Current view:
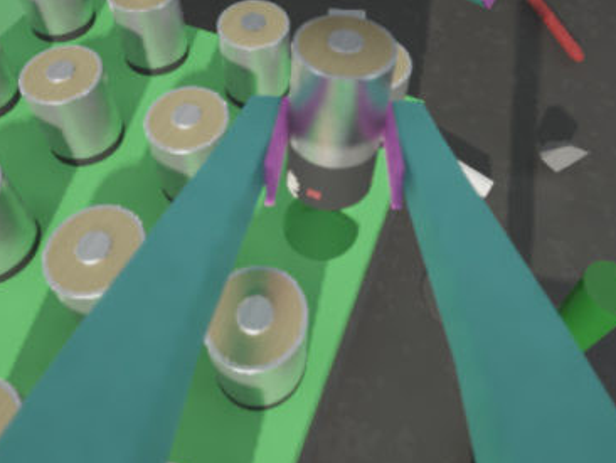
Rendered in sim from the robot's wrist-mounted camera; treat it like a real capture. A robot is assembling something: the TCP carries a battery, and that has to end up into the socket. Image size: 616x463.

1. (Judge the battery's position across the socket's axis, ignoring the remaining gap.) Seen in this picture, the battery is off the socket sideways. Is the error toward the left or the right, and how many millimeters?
Toward the right, 1.5 mm

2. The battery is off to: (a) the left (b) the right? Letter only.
b

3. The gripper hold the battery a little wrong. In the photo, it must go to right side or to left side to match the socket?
Left side

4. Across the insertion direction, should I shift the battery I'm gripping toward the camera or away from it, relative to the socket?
I should shift it away from the camera.

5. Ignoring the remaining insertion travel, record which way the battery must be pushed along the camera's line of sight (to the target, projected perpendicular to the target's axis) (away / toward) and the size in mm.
Away, 2.0 mm

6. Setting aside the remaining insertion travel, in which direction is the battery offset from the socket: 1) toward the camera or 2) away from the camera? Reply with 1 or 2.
1

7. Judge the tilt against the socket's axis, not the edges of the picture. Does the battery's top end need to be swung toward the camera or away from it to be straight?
The top end needs to be swung toward the camera.

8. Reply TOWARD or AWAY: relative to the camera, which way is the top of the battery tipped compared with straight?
AWAY

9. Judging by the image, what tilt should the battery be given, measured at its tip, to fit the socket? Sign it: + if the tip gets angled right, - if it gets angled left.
2°

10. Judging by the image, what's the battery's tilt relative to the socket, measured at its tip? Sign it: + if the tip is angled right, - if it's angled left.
-2°

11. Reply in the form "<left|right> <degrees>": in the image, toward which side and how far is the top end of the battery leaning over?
right 2
